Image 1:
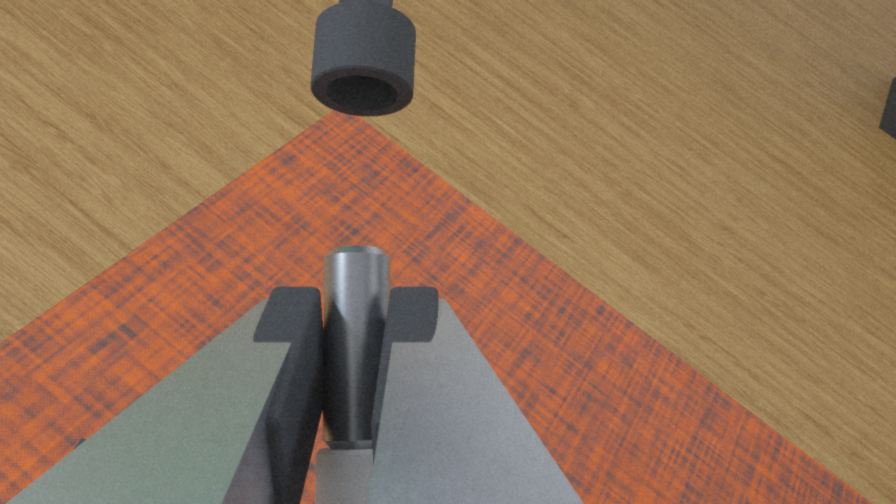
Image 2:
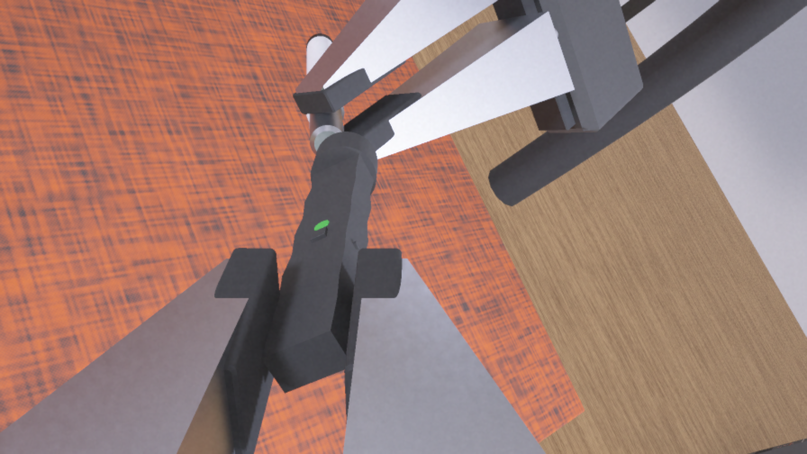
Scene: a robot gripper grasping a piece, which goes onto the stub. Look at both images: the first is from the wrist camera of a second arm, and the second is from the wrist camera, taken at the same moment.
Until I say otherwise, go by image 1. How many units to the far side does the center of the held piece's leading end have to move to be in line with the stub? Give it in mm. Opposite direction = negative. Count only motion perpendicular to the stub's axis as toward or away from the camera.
+5
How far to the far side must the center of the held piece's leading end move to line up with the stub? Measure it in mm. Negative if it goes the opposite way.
+5
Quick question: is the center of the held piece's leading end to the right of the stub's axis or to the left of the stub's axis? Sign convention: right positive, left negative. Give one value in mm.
+1
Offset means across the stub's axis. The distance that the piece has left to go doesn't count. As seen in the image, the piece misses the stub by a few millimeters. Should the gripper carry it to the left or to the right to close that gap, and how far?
To the left, 1 mm
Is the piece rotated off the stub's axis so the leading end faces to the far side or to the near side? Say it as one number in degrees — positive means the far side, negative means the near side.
-6
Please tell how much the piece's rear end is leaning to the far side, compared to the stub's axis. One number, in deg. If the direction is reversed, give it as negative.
+6
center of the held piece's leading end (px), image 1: [362, 93]
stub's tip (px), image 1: [357, 250]
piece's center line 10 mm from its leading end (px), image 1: [365, 37]
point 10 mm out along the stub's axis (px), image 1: [357, 188]
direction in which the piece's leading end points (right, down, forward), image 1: [-0.03, 0.96, -0.30]
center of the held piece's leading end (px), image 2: [346, 161]
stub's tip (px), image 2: [327, 143]
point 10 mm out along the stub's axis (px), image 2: [328, 156]
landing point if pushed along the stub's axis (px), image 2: [342, 131]
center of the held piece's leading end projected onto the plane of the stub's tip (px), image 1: [362, 243]
